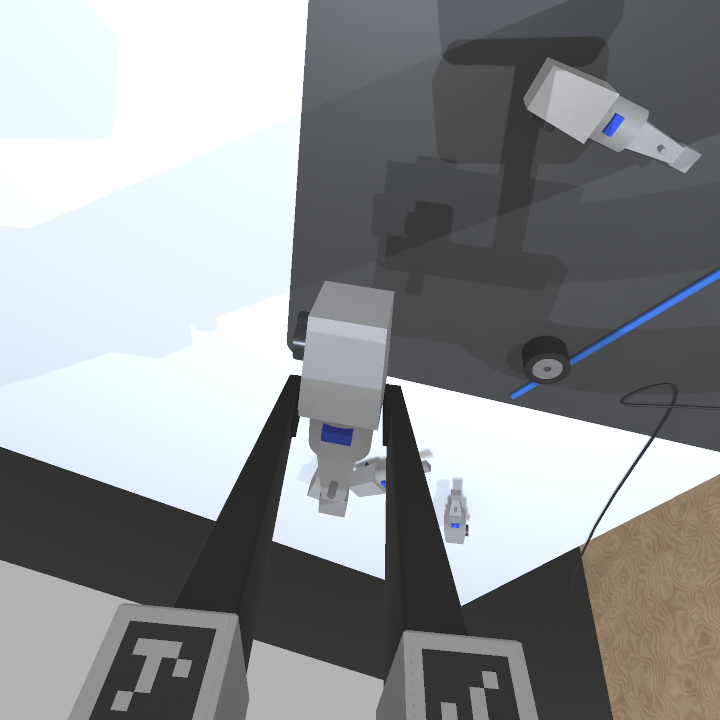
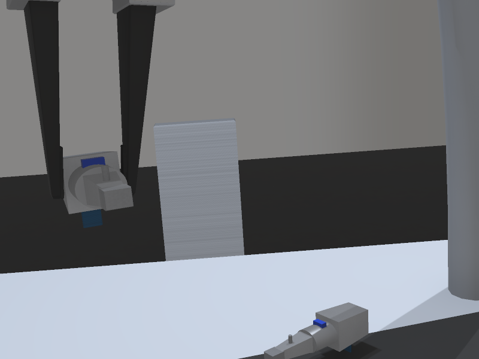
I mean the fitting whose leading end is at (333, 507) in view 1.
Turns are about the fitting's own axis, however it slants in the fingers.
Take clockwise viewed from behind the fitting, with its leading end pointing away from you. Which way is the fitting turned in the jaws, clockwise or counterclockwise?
Clockwise
